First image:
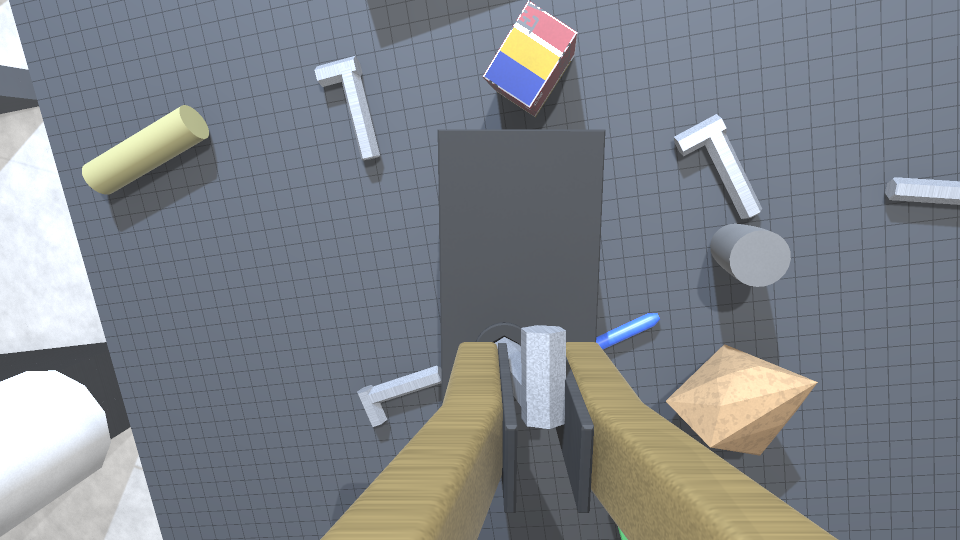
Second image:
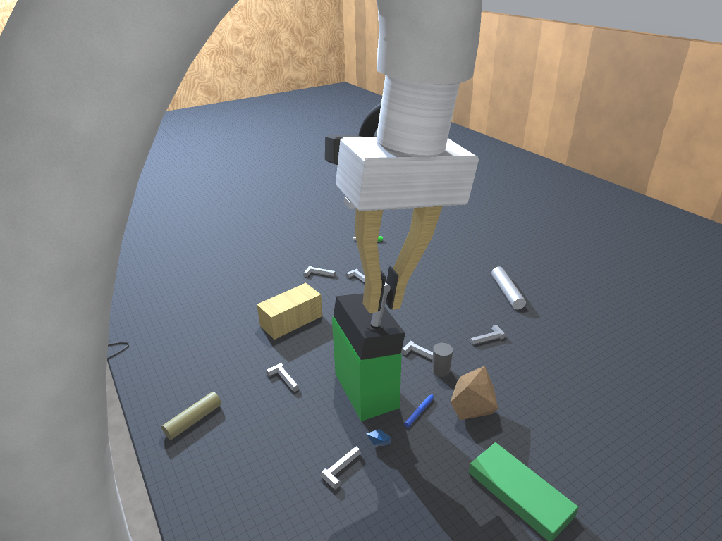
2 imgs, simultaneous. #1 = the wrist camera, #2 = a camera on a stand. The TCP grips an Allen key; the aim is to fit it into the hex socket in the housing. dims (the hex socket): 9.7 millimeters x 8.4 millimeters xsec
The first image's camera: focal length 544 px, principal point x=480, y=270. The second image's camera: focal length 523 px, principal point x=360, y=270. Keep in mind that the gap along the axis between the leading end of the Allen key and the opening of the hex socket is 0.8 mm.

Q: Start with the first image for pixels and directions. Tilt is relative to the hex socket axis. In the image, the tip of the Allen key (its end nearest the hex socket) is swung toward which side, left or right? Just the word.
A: left
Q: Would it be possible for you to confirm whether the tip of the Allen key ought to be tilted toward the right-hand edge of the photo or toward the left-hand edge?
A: It ought to be tilted toward the right-hand edge.
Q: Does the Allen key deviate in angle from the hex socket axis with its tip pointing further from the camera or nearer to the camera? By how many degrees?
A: further, 5.4°
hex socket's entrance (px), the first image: x=504, y=352
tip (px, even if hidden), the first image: x=504, y=353
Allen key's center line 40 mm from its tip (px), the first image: x=542, y=397
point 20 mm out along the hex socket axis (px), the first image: x=510, y=380
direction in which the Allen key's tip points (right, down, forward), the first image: [-0.15, -0.08, 0.99]
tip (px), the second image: x=375, y=325
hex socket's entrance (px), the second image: x=374, y=325
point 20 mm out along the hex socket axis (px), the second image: x=378, y=308
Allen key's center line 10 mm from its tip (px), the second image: x=377, y=315
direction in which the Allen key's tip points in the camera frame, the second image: [-0.20, 0.92, 0.33]
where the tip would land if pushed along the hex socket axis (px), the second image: x=374, y=325
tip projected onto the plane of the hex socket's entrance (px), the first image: x=504, y=352
